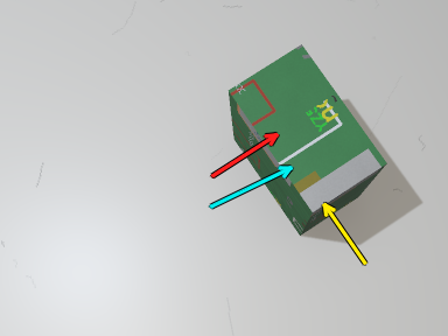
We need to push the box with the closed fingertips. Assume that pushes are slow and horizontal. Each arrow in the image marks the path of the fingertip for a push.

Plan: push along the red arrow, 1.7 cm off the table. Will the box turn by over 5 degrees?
Yes
